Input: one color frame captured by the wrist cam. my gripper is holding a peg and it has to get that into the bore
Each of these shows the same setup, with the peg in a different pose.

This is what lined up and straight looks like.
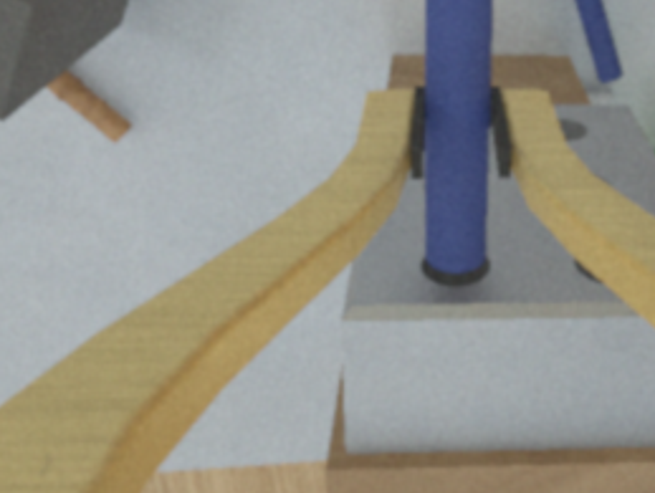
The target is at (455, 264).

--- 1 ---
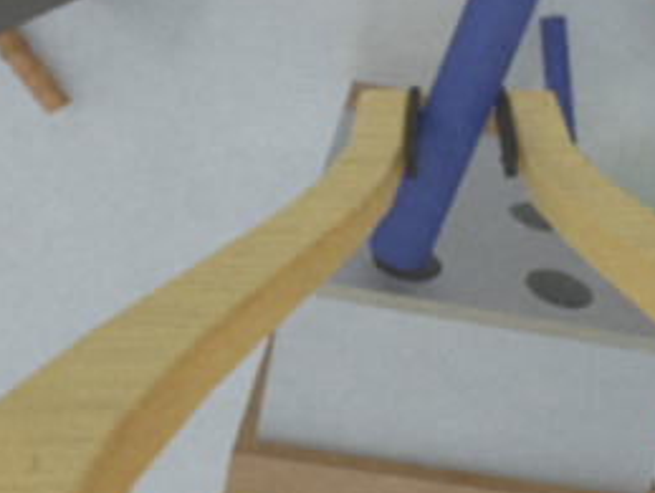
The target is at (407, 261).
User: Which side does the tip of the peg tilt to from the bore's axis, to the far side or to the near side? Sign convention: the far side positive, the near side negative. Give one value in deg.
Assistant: -1

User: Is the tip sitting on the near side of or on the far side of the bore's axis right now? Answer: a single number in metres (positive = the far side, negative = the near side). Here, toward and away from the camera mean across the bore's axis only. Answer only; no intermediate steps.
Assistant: -0.0004

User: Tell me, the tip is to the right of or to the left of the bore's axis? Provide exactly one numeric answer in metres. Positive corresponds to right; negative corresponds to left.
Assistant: -0.0017

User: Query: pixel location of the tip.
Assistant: (398, 251)

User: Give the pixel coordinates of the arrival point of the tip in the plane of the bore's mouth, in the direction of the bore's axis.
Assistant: (396, 260)

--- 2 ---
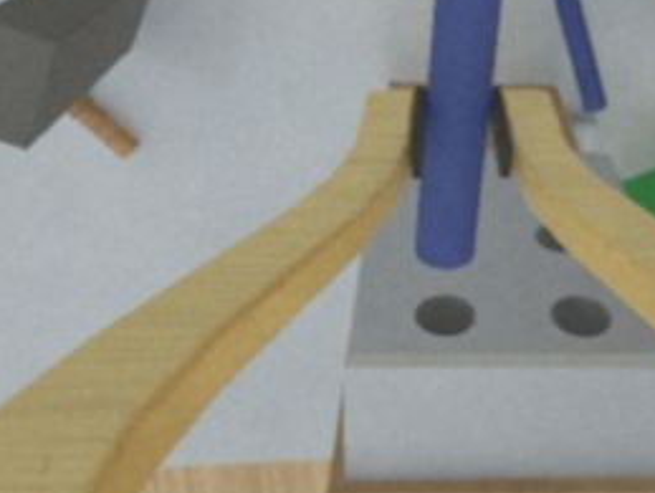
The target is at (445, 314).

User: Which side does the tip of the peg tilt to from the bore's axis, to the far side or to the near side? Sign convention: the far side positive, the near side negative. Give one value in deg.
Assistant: +1

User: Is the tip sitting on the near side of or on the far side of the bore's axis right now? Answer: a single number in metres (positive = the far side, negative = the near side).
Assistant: -0.0095

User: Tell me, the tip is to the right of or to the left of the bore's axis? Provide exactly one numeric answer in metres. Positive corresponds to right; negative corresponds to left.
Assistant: -0.0006

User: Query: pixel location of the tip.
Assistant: (444, 250)

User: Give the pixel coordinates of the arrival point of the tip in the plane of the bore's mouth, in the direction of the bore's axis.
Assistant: (440, 353)

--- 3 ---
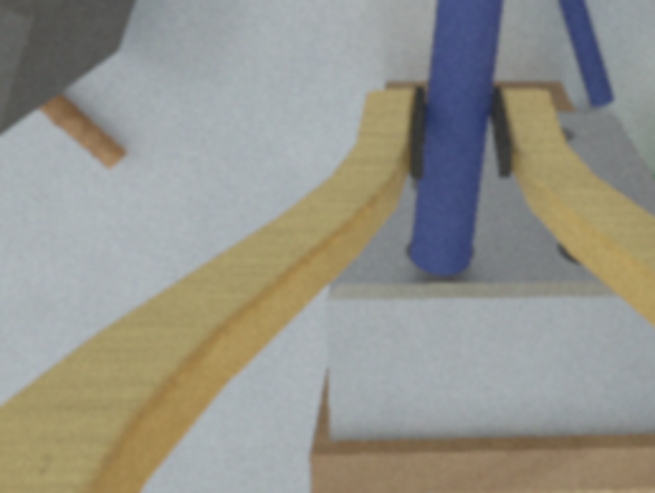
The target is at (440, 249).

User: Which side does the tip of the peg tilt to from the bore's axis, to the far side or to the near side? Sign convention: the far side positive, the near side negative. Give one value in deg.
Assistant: +1

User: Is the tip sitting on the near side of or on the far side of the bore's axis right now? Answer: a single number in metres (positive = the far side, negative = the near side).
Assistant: -0.0037

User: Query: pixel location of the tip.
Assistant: (440, 257)

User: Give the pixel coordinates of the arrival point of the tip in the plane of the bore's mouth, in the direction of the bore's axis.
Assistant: (440, 262)

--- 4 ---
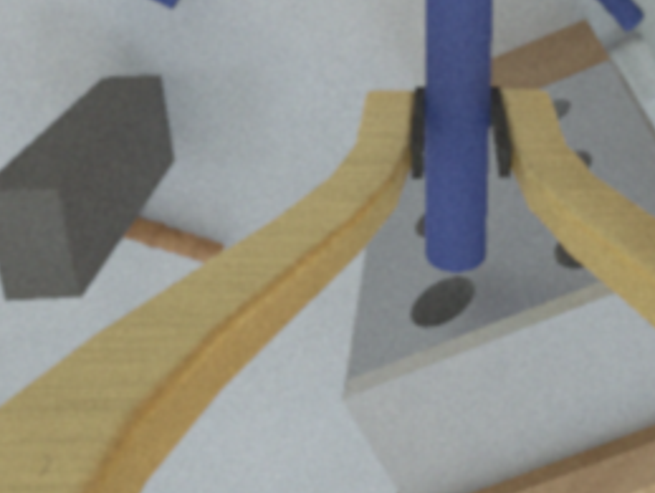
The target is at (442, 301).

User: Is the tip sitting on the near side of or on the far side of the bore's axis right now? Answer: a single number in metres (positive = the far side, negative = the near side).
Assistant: +0.0014

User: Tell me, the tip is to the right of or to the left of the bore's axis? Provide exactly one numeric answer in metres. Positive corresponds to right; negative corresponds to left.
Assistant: +0.0051

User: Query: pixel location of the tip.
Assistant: (455, 254)

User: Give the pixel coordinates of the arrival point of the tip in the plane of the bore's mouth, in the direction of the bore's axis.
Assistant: (468, 279)

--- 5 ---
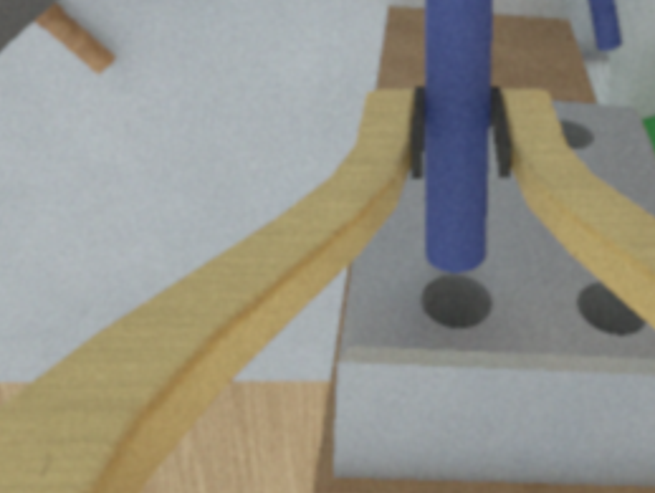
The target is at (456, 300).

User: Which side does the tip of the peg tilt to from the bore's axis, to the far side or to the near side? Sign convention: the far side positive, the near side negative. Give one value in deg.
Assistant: -7

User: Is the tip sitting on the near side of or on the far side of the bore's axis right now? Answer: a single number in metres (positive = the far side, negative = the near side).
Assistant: +0.0052

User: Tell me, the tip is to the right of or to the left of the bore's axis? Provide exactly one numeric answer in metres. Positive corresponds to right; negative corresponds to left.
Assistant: -0.0010

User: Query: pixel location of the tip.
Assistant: (455, 254)

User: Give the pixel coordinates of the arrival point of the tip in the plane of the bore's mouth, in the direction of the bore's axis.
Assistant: (453, 275)

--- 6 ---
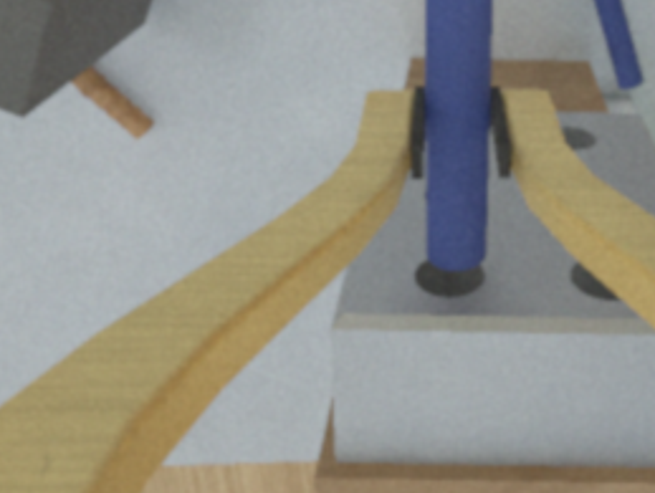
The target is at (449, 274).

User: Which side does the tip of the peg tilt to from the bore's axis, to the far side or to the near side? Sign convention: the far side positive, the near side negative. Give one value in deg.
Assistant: +2

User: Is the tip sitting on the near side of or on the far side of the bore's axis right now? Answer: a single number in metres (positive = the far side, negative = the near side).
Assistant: +0.0024

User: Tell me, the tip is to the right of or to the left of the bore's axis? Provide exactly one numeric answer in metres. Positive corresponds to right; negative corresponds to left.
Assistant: +0.0010

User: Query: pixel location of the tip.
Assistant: (456, 251)

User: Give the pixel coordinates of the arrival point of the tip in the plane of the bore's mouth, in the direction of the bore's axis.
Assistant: (456, 265)

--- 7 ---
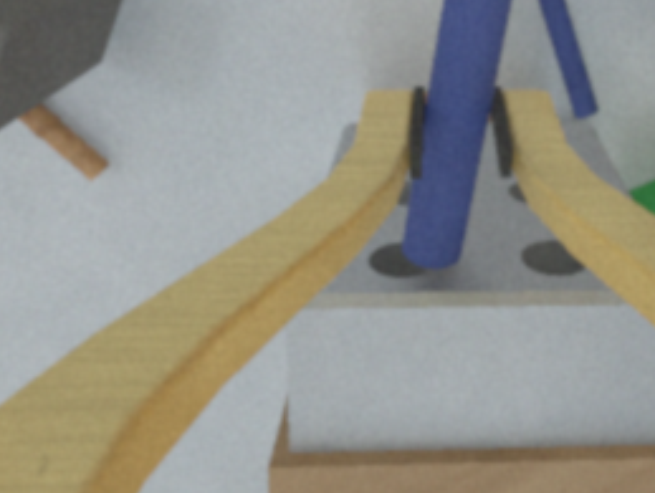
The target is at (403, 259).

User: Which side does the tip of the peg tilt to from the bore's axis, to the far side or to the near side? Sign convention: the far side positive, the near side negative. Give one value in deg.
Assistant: +8

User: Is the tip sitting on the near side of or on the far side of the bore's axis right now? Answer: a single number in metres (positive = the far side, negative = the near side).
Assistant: -0.0007

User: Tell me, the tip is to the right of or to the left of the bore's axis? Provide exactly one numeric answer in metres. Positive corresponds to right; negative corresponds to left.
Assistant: +0.0045

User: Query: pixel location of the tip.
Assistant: (431, 249)

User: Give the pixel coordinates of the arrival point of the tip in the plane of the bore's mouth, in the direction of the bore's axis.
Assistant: (431, 260)
